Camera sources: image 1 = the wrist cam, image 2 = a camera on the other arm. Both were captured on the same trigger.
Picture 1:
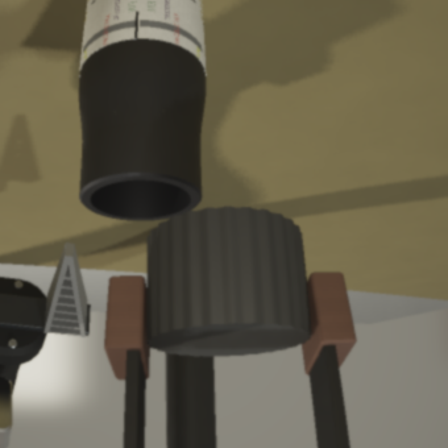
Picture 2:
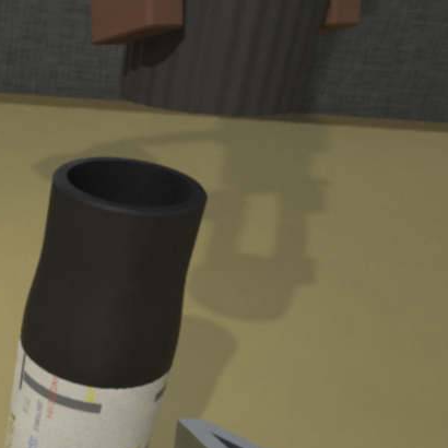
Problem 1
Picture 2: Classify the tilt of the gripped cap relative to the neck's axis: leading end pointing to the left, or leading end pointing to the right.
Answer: Right
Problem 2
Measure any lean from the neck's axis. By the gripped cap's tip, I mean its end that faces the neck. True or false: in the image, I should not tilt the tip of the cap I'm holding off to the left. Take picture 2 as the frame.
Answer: False
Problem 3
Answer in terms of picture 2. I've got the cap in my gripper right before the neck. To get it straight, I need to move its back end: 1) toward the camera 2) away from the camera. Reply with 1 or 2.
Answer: 1
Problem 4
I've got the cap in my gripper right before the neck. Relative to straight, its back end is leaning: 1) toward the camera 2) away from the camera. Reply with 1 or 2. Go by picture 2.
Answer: 2
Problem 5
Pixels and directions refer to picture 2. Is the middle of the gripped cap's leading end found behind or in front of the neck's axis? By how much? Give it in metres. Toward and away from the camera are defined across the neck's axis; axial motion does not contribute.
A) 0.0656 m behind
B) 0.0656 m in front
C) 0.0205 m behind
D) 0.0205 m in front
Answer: C
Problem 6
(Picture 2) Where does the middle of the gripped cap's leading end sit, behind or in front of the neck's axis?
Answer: Behind
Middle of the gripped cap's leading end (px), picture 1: (224, 241)
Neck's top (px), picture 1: (140, 200)
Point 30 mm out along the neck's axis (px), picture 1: (140, 303)
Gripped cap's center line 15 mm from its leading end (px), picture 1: (227, 295)
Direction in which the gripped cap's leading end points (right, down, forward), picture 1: [-0.02, -0.97, 0.25]
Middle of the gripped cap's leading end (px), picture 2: (206, 99)
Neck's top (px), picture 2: (129, 182)
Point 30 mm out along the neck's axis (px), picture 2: (160, 37)
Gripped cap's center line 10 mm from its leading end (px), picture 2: (215, 52)
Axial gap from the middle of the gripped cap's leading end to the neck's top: 0.0151 m
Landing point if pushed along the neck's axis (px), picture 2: (189, 163)
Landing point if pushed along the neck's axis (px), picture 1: (222, 189)
